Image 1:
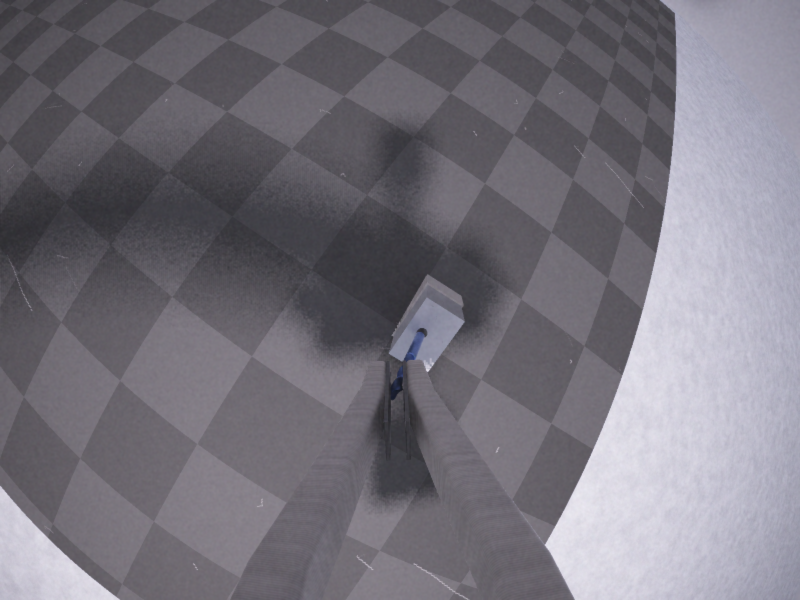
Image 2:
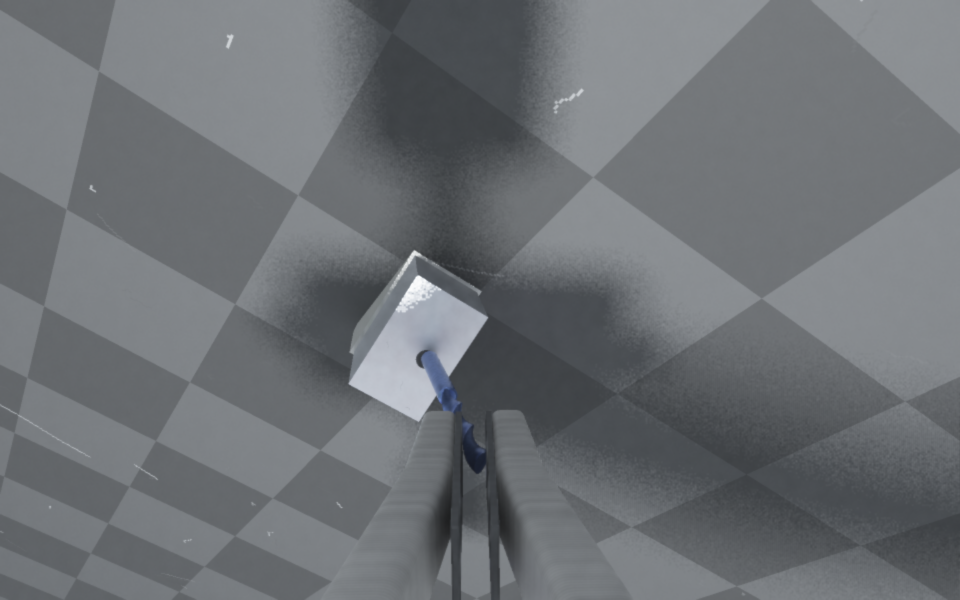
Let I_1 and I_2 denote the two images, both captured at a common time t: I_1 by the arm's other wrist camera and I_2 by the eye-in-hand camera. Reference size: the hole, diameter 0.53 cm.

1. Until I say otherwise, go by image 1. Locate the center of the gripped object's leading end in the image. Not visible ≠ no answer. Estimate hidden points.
x=420, y=335
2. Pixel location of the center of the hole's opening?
x=422, y=333
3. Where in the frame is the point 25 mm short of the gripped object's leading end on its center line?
x=410, y=357
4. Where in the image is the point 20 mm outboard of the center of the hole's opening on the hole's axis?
x=420, y=349
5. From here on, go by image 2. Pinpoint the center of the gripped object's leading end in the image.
x=429, y=358
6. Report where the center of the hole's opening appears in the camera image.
x=425, y=359
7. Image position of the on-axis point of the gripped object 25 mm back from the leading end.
x=447, y=396
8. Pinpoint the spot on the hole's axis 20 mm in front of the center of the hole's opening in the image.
x=429, y=389
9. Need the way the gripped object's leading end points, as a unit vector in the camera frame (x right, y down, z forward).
[-0.23, -0.26, 0.94]
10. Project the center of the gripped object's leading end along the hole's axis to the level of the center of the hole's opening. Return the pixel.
x=429, y=356
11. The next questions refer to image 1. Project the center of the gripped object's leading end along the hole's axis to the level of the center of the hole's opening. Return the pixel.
x=420, y=334
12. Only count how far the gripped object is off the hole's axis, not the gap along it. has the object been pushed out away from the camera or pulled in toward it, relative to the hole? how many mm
pushed out away from the camera, 0.9 mm
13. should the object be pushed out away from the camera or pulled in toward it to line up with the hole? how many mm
pulled in toward the camera, 0.9 mm
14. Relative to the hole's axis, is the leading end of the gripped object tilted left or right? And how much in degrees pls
7° right
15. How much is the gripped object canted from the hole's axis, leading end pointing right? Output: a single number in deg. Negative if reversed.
7
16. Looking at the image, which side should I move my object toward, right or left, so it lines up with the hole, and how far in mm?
Right, 0.8 mm
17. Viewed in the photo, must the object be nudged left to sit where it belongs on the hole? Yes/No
No
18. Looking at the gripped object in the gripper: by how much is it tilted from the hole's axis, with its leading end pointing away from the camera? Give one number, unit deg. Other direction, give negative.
-1
